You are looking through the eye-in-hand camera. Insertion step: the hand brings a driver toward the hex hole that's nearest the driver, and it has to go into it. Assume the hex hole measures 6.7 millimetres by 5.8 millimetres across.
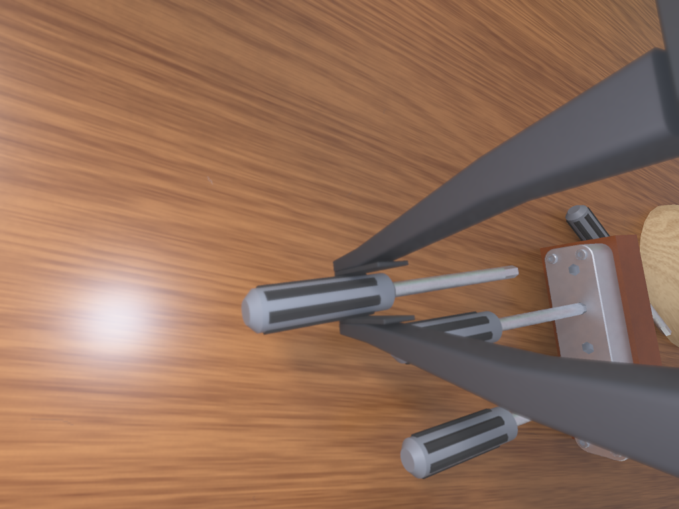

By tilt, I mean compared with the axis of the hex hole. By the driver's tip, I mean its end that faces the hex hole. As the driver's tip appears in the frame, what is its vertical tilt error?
Tip tilted up

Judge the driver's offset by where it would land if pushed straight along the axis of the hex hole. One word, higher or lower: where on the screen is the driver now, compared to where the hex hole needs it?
higher
